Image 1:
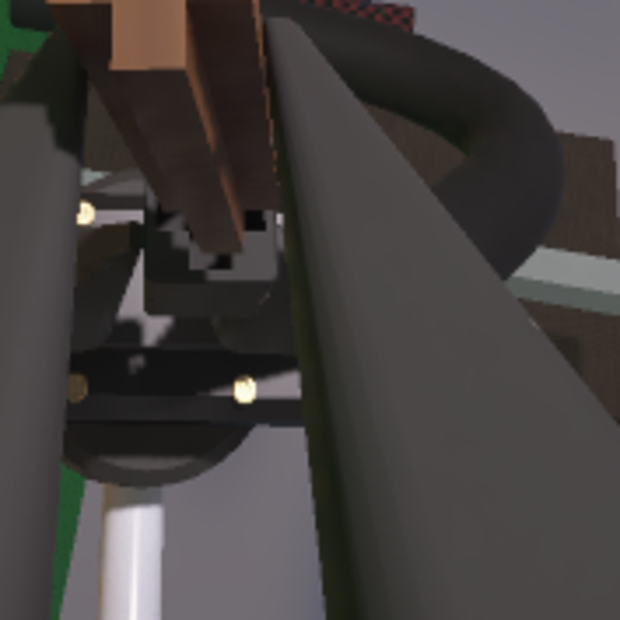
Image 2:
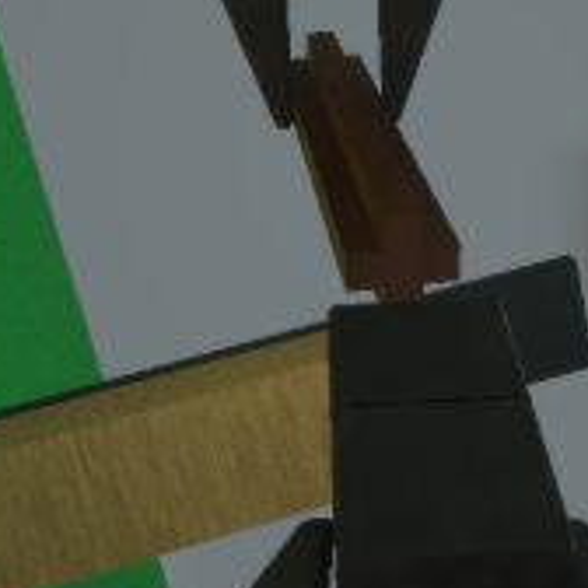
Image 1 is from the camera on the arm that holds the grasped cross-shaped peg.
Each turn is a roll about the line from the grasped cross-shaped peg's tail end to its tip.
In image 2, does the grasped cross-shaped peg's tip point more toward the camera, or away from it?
Toward
